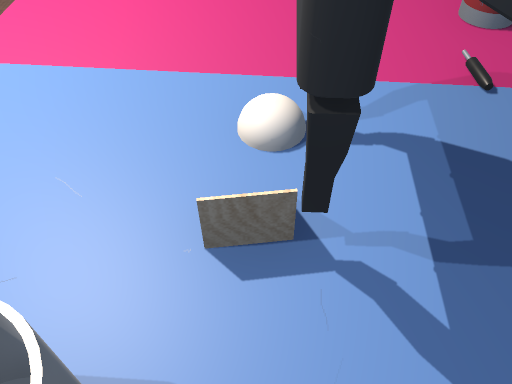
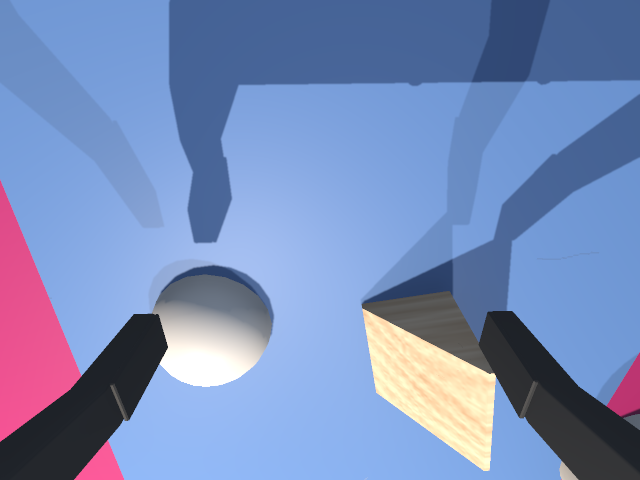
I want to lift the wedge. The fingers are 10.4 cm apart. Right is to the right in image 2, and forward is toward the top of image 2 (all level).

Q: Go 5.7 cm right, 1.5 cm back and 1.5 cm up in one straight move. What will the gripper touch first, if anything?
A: Nothing
